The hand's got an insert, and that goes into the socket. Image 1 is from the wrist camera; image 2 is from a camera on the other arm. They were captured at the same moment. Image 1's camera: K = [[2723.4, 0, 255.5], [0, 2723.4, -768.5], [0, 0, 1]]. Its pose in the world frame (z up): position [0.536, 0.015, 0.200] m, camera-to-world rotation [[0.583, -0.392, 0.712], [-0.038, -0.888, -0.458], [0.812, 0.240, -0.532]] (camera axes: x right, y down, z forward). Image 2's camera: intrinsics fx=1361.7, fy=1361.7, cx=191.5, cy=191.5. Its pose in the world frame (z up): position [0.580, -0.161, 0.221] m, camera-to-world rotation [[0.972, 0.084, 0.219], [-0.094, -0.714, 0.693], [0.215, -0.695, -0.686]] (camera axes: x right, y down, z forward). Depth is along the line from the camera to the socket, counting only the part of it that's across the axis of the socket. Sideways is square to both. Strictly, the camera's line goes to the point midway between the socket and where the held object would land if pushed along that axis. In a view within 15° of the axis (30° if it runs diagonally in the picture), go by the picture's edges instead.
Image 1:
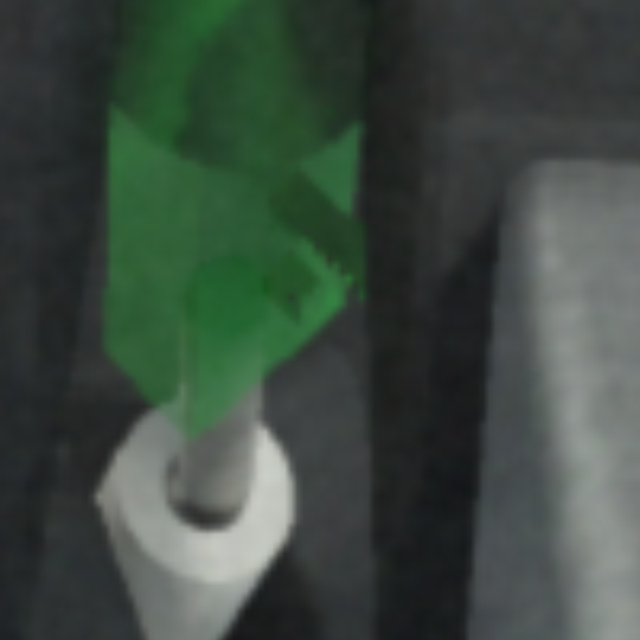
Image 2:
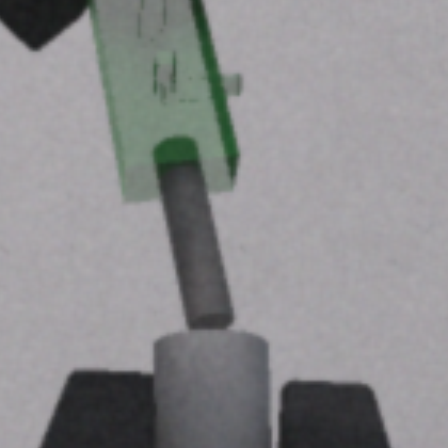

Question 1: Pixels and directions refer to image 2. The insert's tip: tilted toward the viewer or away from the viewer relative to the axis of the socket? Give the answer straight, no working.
Toward
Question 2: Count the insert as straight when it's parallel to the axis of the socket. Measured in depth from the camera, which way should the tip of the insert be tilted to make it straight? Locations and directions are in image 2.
Away from the camera
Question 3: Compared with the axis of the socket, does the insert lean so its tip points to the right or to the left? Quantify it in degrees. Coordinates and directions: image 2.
10 degrees right
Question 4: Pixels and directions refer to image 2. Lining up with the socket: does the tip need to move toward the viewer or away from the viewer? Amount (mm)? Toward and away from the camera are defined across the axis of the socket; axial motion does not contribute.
0.1 mm away
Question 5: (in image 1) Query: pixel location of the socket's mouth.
(205, 487)
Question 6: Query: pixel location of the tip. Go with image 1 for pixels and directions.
(216, 472)
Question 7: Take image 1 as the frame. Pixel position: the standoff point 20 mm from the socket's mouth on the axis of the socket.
(326, 284)
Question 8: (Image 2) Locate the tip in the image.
(211, 324)
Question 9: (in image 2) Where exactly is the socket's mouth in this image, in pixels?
(210, 345)
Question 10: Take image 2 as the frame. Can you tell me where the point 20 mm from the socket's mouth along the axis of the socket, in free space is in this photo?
(208, 106)
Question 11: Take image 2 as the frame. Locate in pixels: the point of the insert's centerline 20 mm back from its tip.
(166, 111)
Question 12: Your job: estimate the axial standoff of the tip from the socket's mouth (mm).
1.7
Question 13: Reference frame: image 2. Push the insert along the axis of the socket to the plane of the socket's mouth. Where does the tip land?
(211, 345)
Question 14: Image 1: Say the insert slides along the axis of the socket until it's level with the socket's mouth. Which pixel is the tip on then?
(207, 488)
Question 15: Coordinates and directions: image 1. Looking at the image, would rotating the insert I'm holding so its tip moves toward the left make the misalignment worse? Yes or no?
No
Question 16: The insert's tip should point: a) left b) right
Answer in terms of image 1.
a
